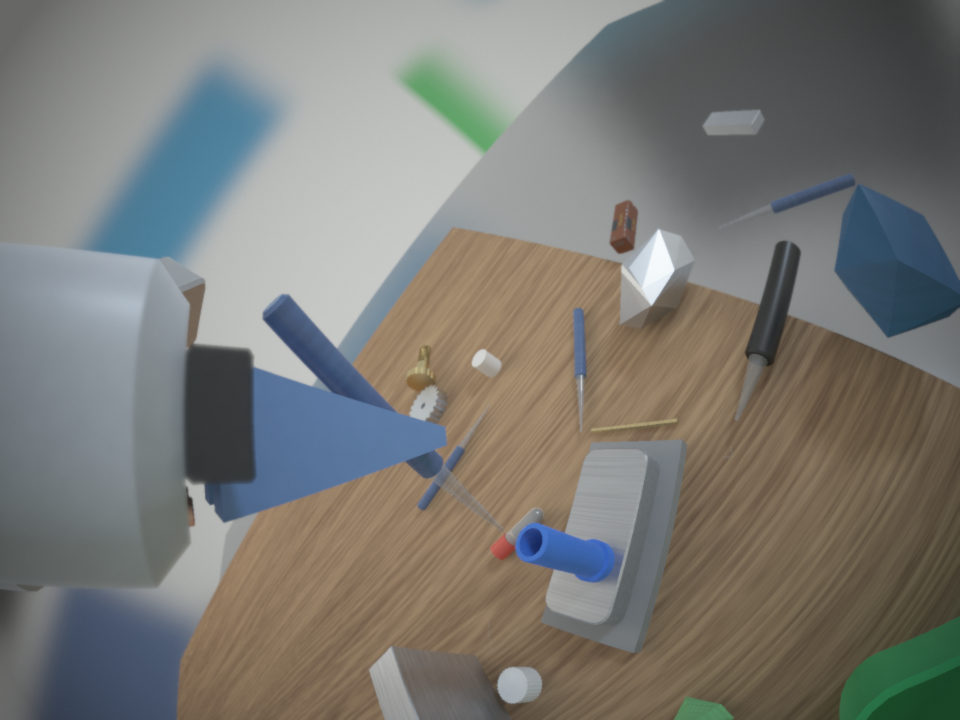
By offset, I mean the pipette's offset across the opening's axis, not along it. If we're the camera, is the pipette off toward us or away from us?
toward us
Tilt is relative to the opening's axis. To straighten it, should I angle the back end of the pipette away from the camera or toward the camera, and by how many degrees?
Away from the camera, 9 degrees
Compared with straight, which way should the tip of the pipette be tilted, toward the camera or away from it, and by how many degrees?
Toward the camera, 9°
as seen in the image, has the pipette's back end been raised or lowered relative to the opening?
it's been raised.
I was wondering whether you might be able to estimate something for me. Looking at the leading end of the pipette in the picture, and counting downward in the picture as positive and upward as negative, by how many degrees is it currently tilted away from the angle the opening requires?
+13°
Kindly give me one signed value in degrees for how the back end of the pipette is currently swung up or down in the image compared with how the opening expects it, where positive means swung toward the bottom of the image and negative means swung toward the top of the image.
-13°
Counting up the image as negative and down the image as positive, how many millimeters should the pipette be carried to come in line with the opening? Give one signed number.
+1 mm
